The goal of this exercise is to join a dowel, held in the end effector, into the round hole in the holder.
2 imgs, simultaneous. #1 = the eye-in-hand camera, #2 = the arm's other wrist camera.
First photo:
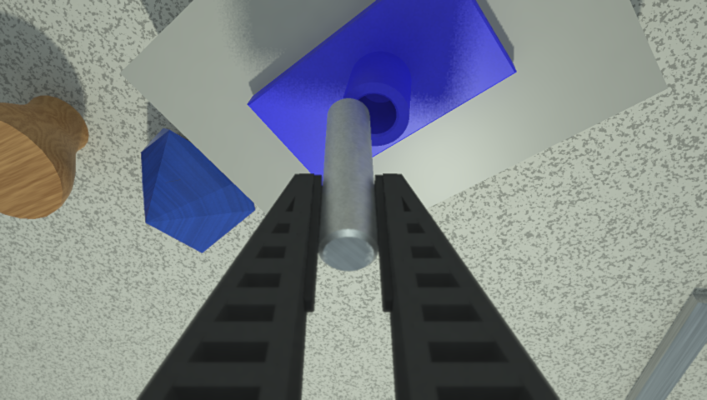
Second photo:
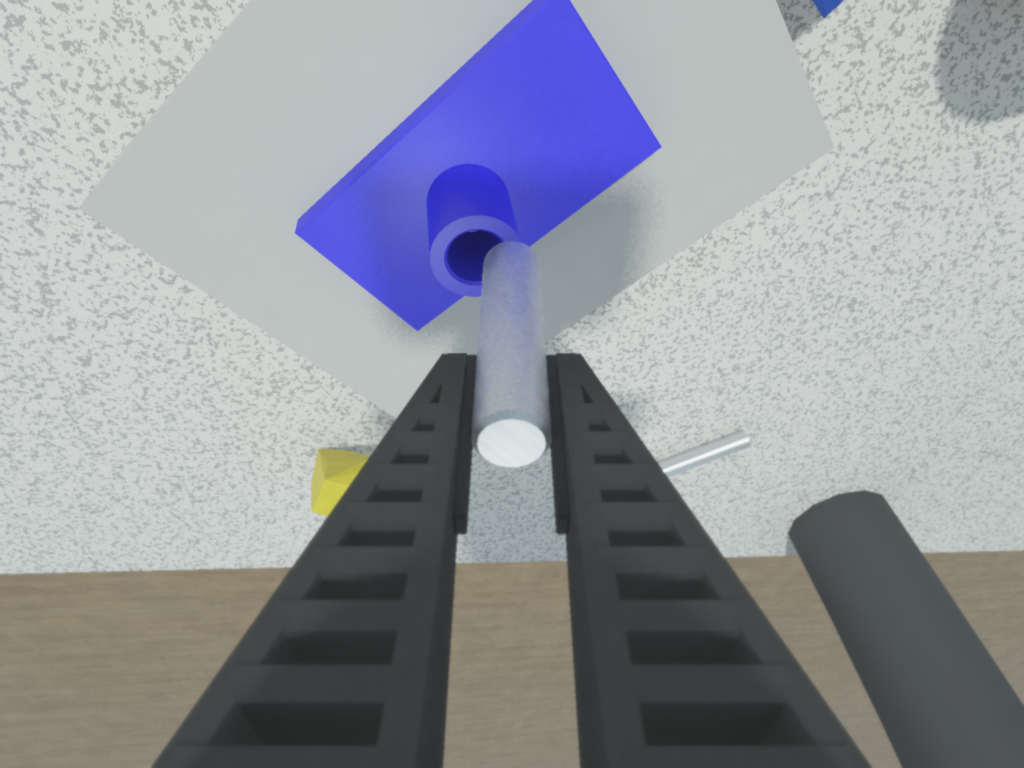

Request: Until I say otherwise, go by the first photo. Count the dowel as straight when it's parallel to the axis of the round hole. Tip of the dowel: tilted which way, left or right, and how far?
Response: 8° to the left
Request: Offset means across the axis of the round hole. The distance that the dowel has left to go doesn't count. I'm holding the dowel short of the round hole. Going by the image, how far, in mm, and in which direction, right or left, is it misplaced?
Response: 7 mm, left
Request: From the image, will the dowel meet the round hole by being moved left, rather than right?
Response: No
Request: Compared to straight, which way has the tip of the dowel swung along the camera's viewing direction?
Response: Toward the camera
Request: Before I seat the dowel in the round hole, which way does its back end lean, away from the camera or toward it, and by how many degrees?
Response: Away from the camera, by 2 degrees.
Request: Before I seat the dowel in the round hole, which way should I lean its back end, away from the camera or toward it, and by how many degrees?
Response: Toward the camera, by 2 degrees.
